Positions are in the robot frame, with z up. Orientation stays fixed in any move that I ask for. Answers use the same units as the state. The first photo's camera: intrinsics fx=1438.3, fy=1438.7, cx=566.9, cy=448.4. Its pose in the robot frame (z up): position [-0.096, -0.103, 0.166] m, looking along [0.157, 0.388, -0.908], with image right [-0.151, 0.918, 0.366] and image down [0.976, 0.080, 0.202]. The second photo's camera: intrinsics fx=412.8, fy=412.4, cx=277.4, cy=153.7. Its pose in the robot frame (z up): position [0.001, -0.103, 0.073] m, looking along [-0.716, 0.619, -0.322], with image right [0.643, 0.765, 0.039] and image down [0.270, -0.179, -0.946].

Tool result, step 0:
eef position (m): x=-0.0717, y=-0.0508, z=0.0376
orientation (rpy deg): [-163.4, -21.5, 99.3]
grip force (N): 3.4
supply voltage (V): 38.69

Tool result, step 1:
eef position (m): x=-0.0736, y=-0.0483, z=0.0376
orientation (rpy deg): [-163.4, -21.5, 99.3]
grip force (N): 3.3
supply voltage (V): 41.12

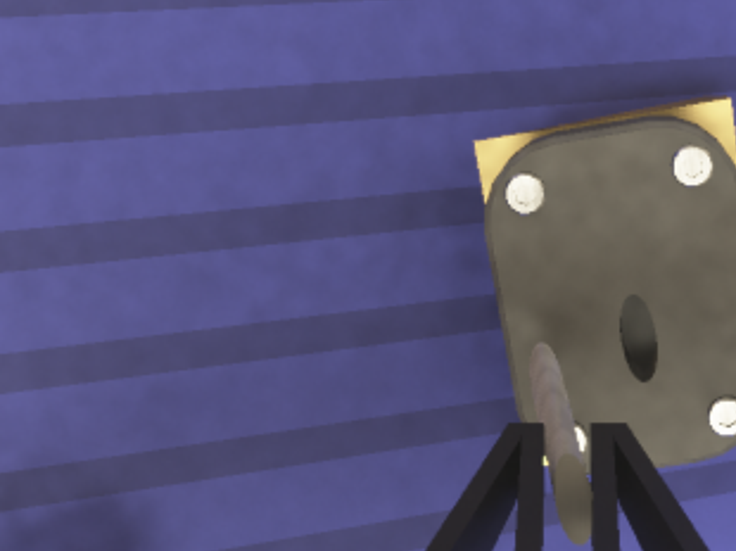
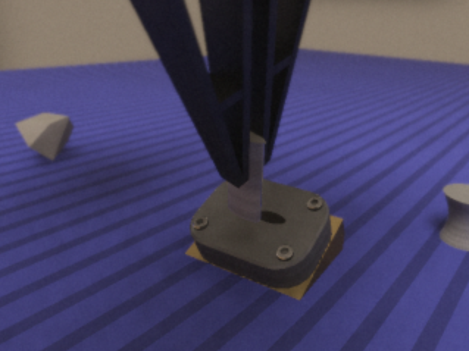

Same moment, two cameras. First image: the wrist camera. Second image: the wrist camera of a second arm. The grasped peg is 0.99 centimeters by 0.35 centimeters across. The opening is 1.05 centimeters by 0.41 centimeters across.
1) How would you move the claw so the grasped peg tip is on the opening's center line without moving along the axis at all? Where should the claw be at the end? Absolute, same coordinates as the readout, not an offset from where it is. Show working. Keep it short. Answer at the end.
Now at x=-0.0736, y=-0.0483, z=0.0376
Move by x=-0.0037, y=0.0086, z=0.0041
x: -0.0736 - 0.0037 = -0.0773
y: -0.0483 + 0.0086 = -0.0397
z: 0.0376 + 0.0041 = 0.0417
Answer: x=-0.0773, y=-0.0397, z=0.0417
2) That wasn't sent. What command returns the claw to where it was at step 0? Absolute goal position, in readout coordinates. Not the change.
x=-0.0717, y=-0.0508, z=0.0376
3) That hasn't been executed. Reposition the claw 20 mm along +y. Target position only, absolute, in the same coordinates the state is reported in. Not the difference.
x=-0.0736, y=-0.0283, z=0.0376
